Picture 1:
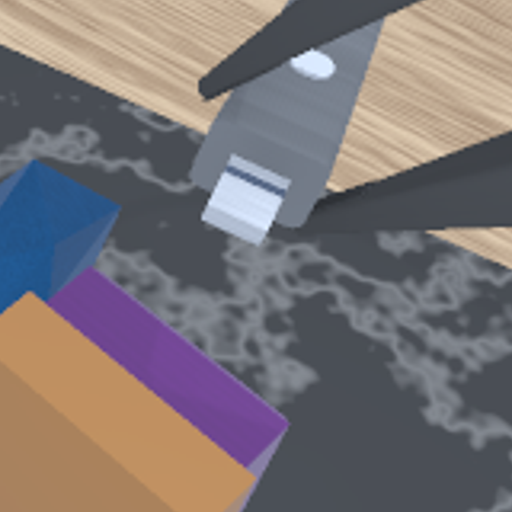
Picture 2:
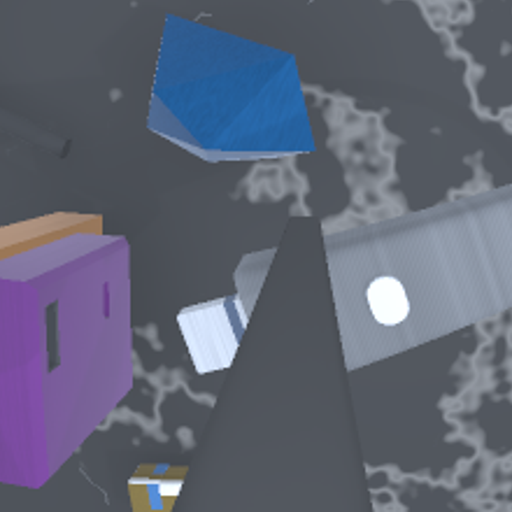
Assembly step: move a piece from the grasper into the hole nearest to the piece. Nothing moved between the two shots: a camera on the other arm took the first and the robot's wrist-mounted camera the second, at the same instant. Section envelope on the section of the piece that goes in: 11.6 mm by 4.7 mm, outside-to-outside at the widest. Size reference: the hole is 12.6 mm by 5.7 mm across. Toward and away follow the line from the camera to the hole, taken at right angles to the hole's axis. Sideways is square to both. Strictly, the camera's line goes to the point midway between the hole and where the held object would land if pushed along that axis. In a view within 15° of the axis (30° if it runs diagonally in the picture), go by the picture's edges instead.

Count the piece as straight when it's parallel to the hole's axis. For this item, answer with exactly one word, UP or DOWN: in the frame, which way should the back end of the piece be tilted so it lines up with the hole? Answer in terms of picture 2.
DOWN
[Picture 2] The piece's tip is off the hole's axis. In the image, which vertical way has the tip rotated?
Down
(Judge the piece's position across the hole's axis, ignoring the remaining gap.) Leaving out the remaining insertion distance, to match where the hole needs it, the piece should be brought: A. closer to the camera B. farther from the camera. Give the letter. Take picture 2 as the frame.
B
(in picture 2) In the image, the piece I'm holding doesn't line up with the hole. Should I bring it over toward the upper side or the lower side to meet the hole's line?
lower
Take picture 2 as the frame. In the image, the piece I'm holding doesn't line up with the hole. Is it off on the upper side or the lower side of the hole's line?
upper
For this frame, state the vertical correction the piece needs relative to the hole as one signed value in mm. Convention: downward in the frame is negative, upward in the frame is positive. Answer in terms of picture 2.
-2 mm
